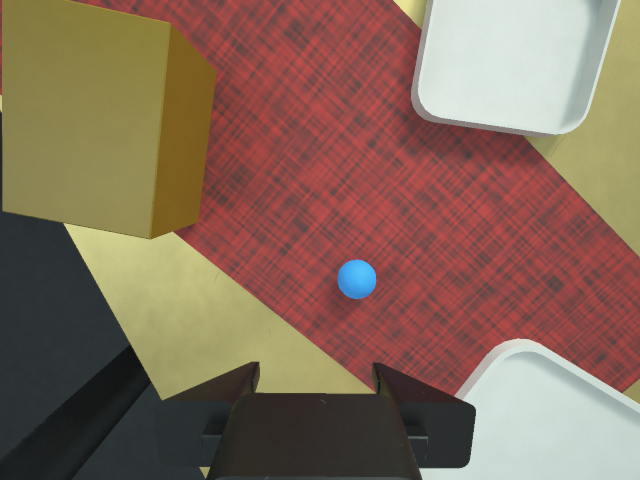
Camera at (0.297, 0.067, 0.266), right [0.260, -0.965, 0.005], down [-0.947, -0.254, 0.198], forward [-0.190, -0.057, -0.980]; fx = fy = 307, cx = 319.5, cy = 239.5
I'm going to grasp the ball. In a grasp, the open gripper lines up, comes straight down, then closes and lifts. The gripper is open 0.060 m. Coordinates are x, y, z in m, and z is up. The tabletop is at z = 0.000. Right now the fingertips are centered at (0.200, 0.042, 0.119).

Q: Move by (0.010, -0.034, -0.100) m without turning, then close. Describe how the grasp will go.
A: It slips out as the fingers close.

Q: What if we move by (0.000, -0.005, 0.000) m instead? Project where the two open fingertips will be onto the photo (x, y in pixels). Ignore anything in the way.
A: (268, 370) and (380, 371)

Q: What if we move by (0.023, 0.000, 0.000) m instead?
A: (269, 330) and (384, 331)

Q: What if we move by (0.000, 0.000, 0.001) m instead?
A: (259, 369) and (372, 370)

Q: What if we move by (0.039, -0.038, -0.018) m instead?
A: (344, 305) and (448, 307)
